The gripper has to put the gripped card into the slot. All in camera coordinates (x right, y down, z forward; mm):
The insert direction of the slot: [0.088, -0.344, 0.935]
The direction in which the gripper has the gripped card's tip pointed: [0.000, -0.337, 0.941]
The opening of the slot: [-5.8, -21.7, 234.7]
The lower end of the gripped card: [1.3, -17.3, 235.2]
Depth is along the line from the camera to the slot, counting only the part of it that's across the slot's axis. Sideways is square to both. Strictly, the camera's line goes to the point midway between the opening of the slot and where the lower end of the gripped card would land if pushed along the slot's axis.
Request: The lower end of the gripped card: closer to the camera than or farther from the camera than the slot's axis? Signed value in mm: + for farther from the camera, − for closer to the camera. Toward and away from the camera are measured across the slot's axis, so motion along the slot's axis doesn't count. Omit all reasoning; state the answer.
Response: 1.7

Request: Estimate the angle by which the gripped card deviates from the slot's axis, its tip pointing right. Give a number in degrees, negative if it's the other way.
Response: -5

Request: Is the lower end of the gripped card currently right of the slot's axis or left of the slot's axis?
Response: right

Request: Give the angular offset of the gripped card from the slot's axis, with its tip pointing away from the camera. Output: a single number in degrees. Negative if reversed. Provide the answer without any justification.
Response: 2
